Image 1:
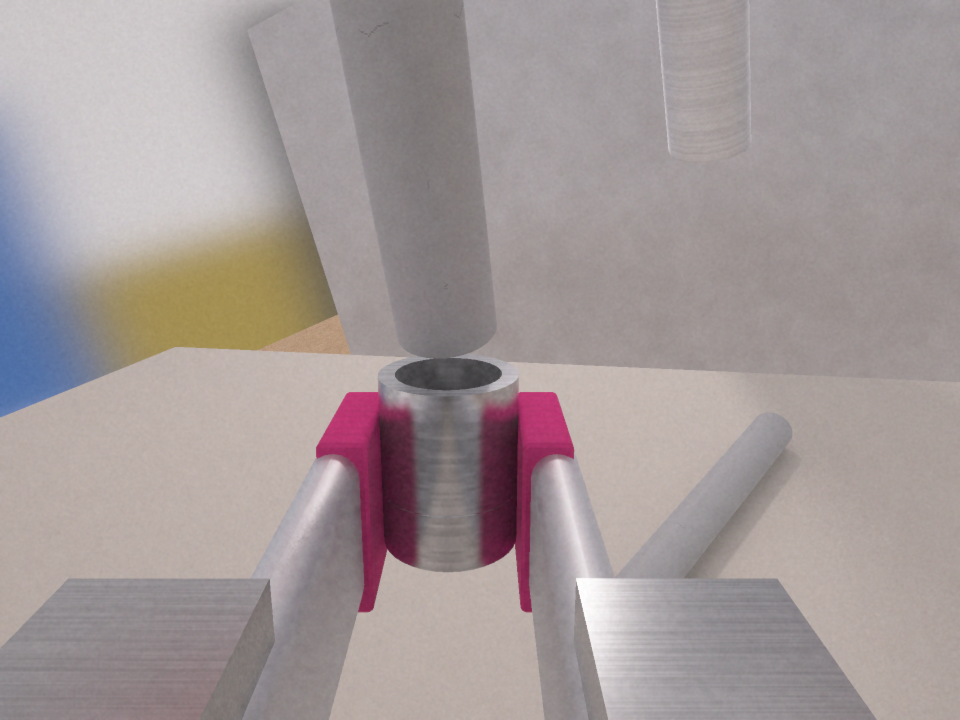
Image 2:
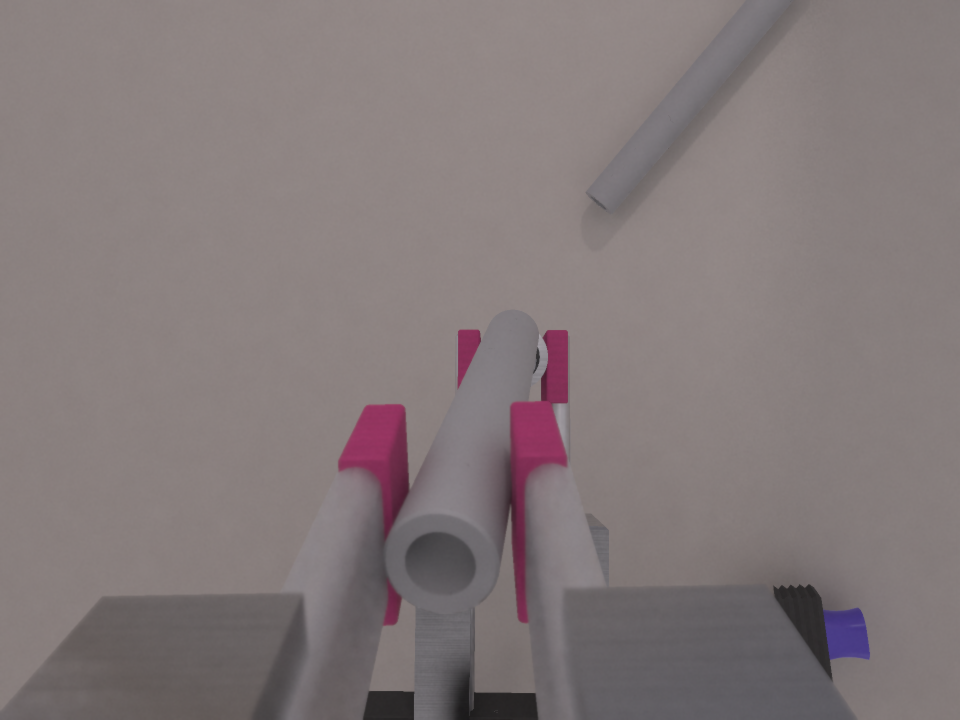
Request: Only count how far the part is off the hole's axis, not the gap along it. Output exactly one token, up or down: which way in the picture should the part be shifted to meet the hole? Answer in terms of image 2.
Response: down
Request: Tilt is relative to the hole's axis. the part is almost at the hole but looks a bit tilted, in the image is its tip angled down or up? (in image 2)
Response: its tip is angled up.
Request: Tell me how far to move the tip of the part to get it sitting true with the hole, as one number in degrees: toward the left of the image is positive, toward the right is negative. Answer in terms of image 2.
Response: 6°
